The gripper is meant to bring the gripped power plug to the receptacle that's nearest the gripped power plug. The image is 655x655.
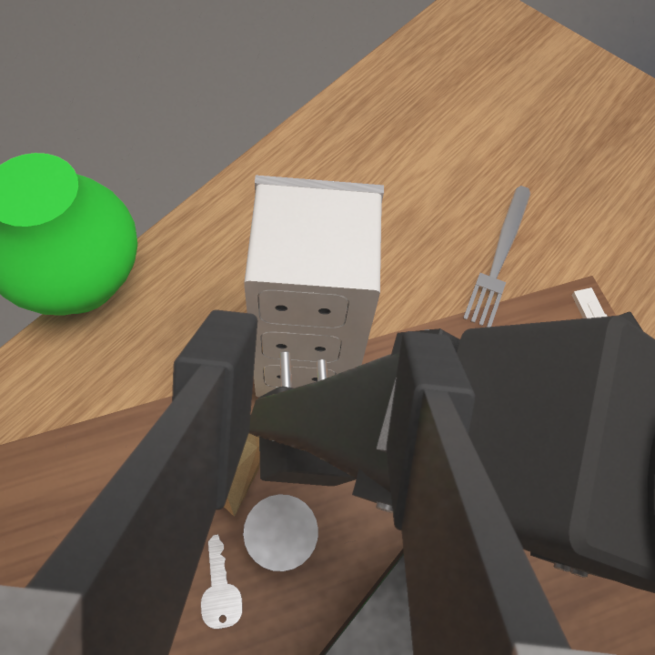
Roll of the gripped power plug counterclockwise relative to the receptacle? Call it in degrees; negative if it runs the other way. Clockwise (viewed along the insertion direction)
-35

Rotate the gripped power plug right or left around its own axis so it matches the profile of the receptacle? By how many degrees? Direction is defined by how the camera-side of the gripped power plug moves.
left, 35 deg

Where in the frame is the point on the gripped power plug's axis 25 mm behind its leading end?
(306, 414)

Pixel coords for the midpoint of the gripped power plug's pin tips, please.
(303, 356)

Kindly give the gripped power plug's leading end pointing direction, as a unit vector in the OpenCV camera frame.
[-0.07, -0.91, 0.41]

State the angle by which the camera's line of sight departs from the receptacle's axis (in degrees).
62 deg

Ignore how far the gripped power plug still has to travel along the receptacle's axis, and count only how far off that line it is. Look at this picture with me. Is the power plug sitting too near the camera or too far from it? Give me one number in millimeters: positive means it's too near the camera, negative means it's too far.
+2.3 mm

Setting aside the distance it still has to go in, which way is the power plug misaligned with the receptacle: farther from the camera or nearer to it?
Nearer

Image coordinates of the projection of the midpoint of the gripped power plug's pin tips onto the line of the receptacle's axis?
(299, 358)

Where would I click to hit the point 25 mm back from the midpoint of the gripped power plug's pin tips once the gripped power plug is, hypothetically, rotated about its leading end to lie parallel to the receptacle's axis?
(299, 413)

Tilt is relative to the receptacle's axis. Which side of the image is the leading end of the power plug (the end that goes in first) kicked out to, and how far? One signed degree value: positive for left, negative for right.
7°

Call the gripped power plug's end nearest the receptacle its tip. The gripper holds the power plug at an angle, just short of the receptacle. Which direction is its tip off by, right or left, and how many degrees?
Left, 7 degrees

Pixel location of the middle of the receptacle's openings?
(302, 309)

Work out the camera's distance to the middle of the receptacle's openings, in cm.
29.2 cm

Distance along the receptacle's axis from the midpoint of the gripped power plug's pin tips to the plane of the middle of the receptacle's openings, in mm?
23.6 mm
